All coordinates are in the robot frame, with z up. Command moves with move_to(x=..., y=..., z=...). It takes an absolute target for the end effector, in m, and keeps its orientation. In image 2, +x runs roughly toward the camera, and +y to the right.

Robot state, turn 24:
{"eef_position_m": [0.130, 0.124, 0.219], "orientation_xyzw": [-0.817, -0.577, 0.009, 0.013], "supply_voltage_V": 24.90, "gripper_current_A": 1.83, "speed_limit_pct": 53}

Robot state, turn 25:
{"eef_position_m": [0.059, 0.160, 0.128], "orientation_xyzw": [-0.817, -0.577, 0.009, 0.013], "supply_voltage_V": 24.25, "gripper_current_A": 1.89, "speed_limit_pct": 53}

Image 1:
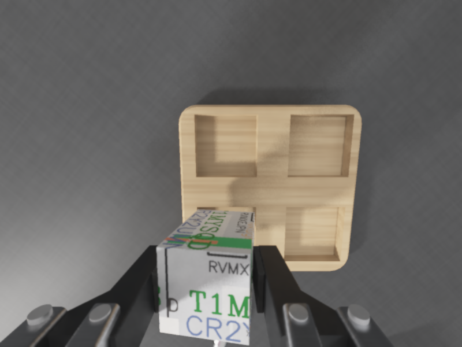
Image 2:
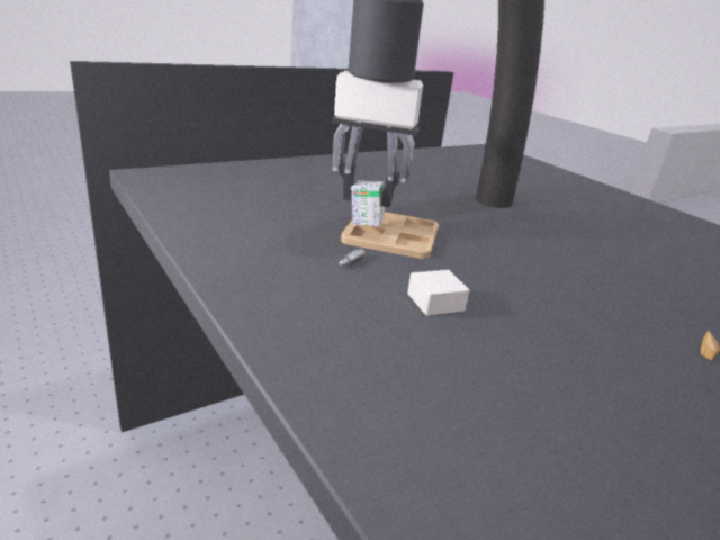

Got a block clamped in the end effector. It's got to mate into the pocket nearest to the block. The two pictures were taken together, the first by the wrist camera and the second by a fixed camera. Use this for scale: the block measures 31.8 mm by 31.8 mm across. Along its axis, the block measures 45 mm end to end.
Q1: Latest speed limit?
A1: 53%
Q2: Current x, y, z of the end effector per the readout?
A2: [0.059, 0.160, 0.128]
